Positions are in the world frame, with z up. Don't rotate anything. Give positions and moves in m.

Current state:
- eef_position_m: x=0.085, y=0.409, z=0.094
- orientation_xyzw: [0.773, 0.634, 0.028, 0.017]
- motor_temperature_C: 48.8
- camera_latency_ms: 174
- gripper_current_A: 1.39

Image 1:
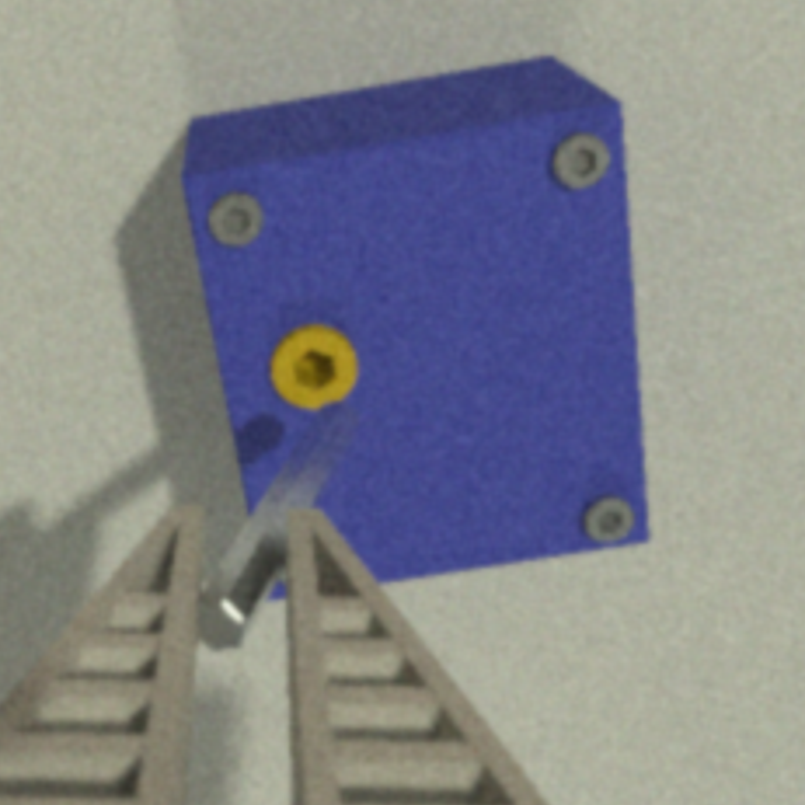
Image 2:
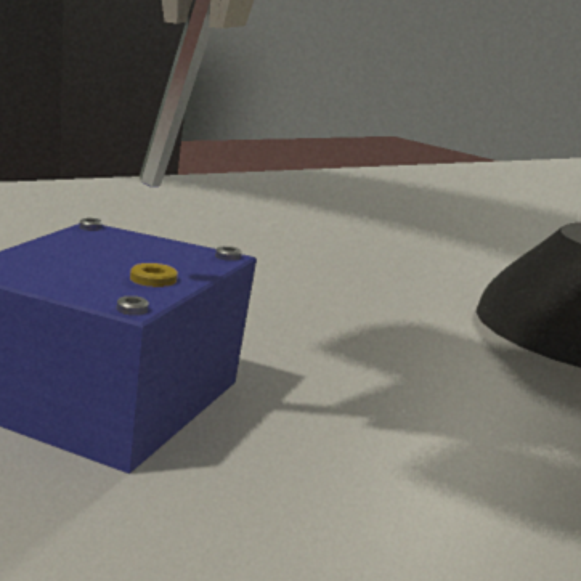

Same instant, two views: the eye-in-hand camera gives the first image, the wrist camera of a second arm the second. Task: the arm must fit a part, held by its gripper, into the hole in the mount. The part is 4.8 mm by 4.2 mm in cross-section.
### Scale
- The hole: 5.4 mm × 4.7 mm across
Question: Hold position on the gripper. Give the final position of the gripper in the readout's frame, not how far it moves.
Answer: x=0.085, y=0.409, z=0.094
